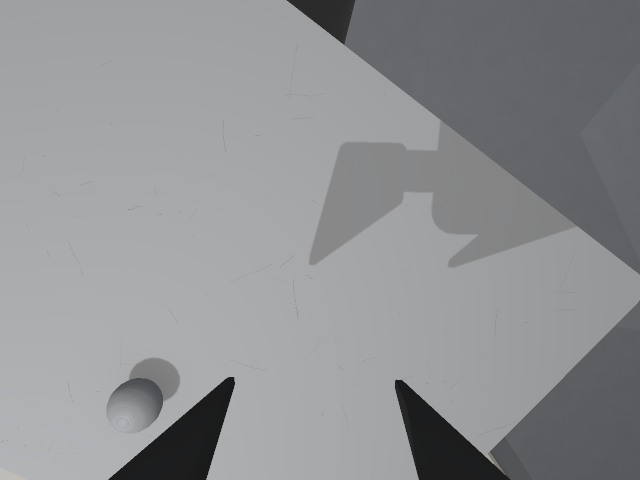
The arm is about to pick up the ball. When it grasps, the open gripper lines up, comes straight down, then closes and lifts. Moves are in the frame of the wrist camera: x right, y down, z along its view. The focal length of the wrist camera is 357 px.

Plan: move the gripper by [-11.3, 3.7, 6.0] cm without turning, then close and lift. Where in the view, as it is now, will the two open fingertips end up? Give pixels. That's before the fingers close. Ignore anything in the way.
[74, 403] and [191, 405]

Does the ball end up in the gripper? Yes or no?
Yes

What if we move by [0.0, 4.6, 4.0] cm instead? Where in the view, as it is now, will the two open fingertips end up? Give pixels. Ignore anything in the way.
[251, 434] and [380, 436]

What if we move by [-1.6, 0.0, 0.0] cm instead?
[198, 380] and [358, 383]

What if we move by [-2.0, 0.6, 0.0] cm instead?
[190, 395] and [350, 397]
